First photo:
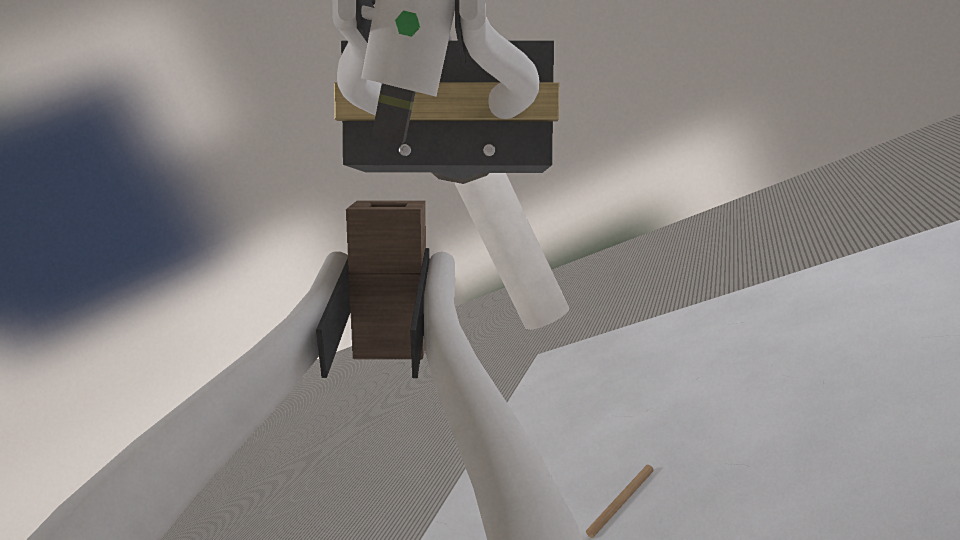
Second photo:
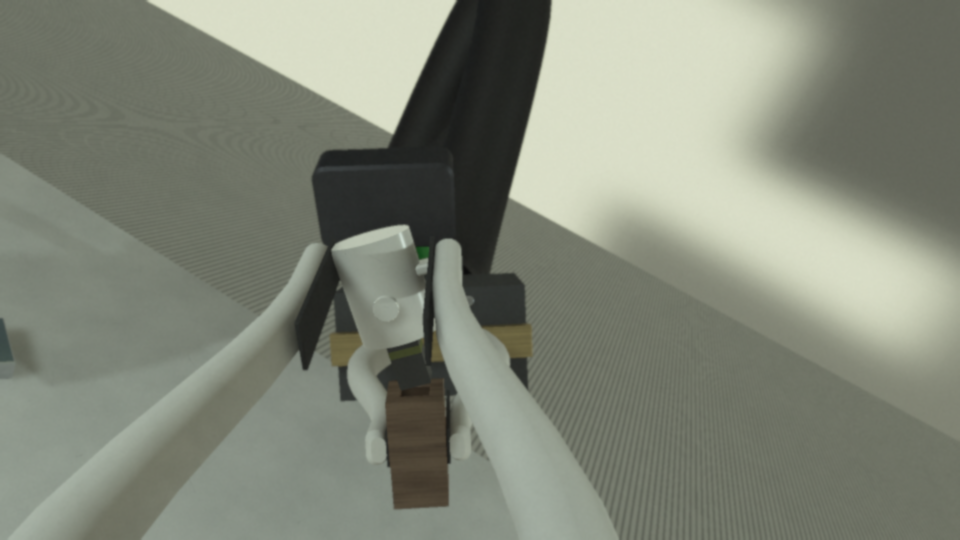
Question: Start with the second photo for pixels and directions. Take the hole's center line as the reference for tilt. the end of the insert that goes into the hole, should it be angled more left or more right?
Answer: left

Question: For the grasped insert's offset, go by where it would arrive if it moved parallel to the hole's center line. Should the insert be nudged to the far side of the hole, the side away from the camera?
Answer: Yes

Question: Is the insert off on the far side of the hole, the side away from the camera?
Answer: No

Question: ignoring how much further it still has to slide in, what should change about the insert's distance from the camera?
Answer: make it farther
